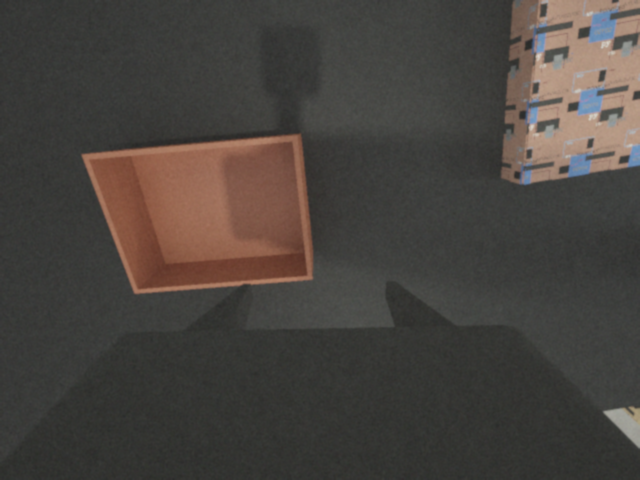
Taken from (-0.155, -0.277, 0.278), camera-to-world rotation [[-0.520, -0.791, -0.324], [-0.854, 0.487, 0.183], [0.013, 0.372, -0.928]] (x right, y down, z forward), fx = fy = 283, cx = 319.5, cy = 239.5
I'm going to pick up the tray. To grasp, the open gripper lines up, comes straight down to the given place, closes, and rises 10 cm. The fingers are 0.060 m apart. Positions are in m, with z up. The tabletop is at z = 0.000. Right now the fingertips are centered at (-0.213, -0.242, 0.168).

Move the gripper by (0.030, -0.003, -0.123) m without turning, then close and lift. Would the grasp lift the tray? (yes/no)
yes

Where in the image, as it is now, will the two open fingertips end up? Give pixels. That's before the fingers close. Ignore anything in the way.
(265, 181) and (338, 179)
